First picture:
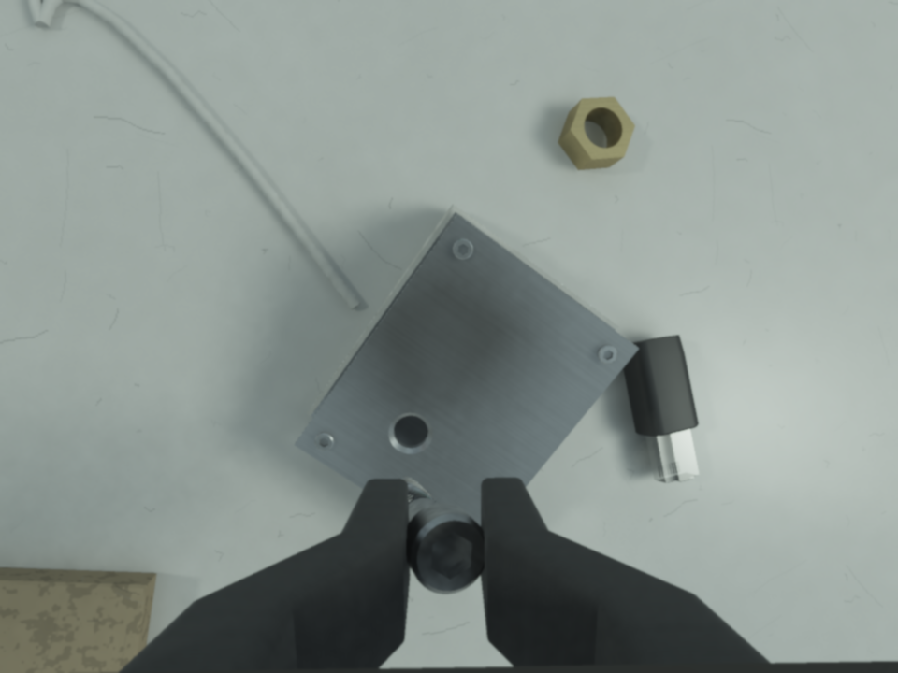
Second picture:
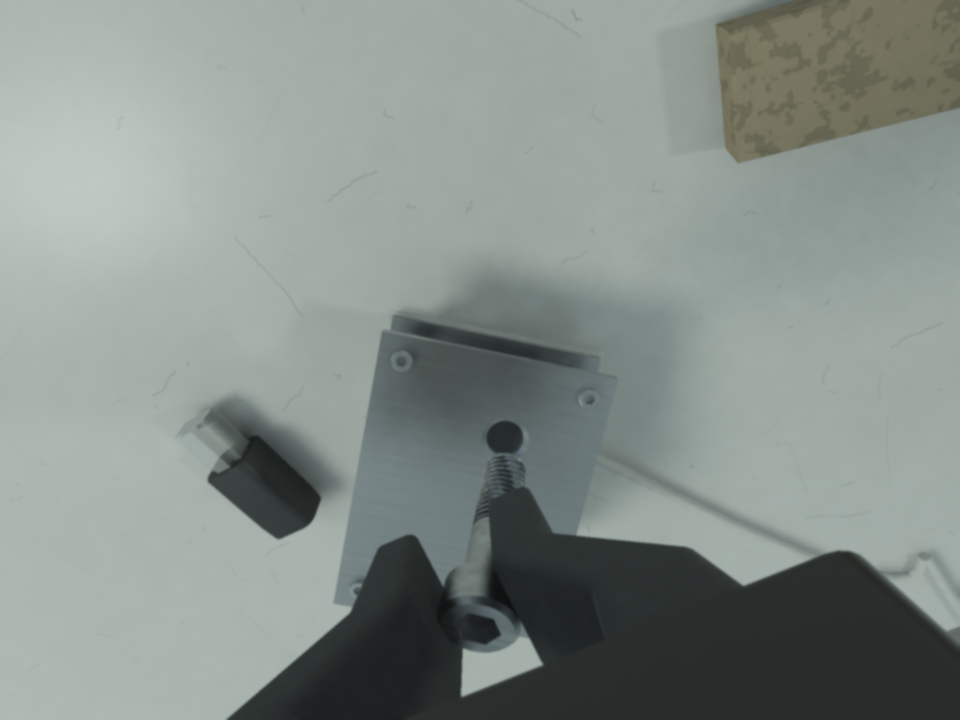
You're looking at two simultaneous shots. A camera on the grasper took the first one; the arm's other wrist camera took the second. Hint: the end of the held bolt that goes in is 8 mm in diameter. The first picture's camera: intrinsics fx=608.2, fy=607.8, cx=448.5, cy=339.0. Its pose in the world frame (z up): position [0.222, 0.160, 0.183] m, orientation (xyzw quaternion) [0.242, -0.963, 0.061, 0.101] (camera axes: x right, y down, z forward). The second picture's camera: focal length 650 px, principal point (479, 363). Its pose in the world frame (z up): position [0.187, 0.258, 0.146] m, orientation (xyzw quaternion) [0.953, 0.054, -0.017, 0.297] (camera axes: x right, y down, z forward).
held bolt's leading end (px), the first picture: (403, 495)
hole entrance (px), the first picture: (410, 433)
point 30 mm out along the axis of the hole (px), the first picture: (403, 492)
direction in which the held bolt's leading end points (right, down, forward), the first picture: [-0.28, -0.01, 0.96]
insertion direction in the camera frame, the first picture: [-0.01, -0.23, 0.97]
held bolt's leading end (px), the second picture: (505, 468)
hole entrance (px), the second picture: (505, 440)
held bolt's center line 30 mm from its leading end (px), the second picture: (482, 598)
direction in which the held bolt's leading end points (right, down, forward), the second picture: [0.15, -0.52, 0.84]
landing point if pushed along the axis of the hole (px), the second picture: (500, 426)
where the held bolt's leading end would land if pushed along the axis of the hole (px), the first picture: (409, 447)

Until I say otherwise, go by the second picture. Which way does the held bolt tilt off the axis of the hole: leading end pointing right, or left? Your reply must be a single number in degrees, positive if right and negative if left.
11

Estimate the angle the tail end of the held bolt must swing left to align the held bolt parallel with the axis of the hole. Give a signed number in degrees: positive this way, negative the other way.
-11

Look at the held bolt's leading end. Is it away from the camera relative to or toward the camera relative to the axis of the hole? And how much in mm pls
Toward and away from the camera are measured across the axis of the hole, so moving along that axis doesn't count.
toward, 3.5 mm

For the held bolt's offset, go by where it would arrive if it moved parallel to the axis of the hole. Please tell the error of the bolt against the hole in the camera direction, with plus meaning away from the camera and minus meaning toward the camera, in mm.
-3.5 mm

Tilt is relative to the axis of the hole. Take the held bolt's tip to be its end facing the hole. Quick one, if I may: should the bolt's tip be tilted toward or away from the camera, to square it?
Away

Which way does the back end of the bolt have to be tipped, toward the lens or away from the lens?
Toward the lens
